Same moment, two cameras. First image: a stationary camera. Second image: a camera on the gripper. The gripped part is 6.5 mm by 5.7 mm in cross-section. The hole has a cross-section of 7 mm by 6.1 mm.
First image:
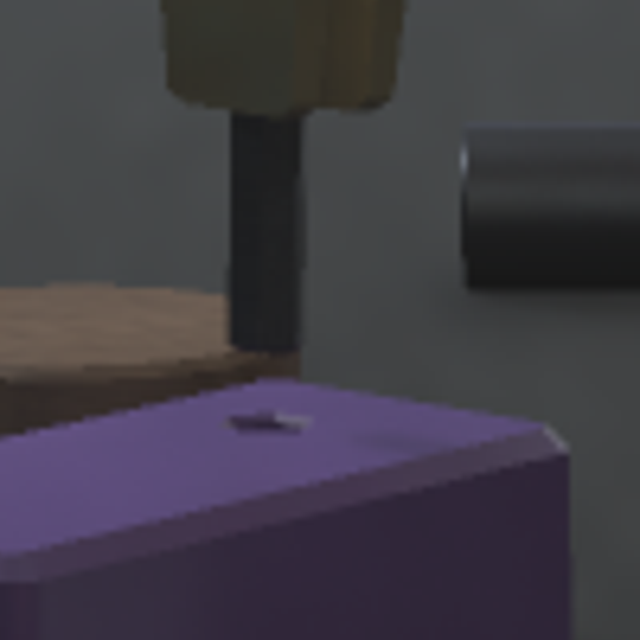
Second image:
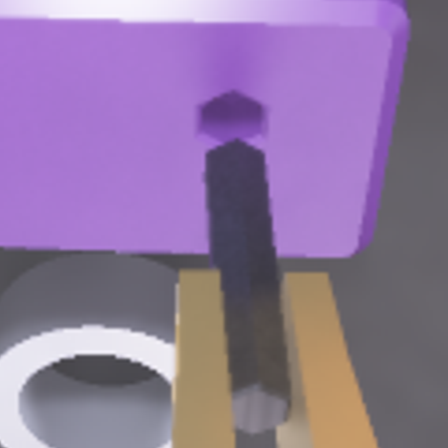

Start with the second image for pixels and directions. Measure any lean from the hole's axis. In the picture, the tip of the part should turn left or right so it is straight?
right
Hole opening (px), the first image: (266, 423)
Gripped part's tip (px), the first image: (265, 348)
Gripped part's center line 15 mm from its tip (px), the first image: (269, 164)
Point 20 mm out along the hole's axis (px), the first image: (260, 178)
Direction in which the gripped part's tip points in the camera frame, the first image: [-0.02, 1.00, -0.03]
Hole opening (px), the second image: (232, 123)
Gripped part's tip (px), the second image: (233, 161)
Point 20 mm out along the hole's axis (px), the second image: (232, 260)
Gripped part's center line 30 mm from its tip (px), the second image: (254, 397)
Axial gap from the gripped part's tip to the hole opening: 6.1 mm
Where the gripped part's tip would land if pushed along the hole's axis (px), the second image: (233, 123)
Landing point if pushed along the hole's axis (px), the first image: (267, 422)
